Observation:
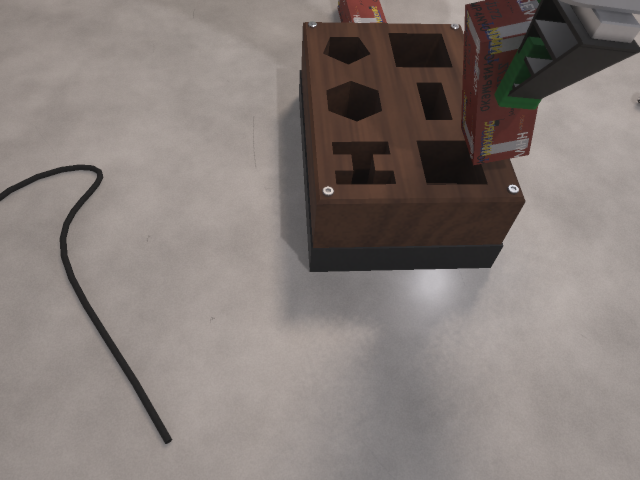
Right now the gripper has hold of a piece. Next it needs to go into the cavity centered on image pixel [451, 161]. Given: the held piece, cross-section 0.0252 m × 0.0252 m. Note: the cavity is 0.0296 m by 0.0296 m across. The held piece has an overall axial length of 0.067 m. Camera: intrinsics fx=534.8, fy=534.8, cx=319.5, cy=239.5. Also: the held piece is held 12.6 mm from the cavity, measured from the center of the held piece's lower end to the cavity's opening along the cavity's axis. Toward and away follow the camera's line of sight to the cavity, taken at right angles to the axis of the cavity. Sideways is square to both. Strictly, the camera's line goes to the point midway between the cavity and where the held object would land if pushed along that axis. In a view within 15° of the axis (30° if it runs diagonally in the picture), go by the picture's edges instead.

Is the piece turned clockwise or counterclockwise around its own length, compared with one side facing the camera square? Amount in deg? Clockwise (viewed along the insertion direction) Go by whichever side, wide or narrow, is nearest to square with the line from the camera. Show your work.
Across its tip, its midline runs from (466, 146) to (520, 136)
Square to the camera, that would run from (466, 139) to (521, 142)
So it's rolled about 19° counterclockwise
Answer: counterclockwise, 19°
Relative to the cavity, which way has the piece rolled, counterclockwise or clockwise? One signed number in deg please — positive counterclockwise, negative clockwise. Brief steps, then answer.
Across its tip, its midline runs from (466, 146) to (520, 136)
Matched to the cavity, that would run from (466, 146) to (521, 136)
So it's rolled about 1° counterclockwise
Answer: 1
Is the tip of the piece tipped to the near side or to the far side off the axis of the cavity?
far side
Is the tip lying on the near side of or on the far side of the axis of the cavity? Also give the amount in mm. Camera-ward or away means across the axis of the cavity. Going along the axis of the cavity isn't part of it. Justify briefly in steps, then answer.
Tip at (493, 141), cavity at (451, 161)
Gap along the axis ≈ 12.6 mm
Pushed straight in, it lands at (485, 159)
Its miss has a component of 13.1 px to the far side
Scale that way ≈ 1.42 px/mm
Offset = 13.1 / 1.42 = 9.2 mm
Answer: far side, 9.2 mm
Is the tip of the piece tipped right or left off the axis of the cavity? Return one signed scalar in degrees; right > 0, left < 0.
12
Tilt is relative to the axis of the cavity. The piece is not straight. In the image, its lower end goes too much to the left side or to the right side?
right
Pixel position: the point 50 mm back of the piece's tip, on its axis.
(503, 52)
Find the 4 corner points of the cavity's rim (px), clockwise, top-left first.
(416, 140), (473, 140), (487, 184), (426, 184)
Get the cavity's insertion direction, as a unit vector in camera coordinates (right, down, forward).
[-0.06, 0.58, 0.81]
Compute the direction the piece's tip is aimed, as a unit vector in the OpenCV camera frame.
[0.19, 0.55, 0.81]
